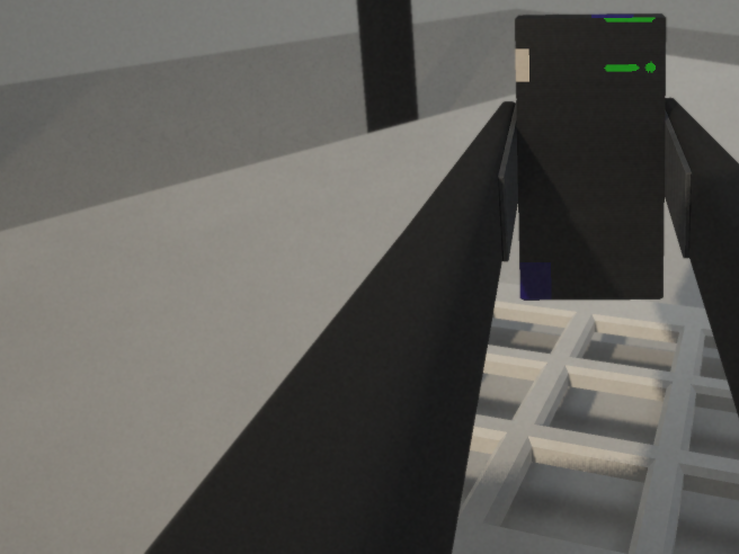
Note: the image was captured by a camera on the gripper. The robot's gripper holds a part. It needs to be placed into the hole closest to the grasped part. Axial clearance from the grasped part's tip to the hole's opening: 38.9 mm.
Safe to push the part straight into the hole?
No. Swing the part's rear end 2 degrees right, pivoting on its tip. Twist it 14 degrees clockwise, as seen from its rear end. Move the part 1.3 mm left. Then push it straight in.
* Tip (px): (589, 276)
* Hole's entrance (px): (575, 488)
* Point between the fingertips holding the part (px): (588, 130)
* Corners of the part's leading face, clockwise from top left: (530, 256), (645, 255), (659, 299), (523, 300)
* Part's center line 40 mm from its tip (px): (588, 29)
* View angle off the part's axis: 70 degrees
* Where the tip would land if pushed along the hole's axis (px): (582, 490)
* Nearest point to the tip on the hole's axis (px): (581, 275)
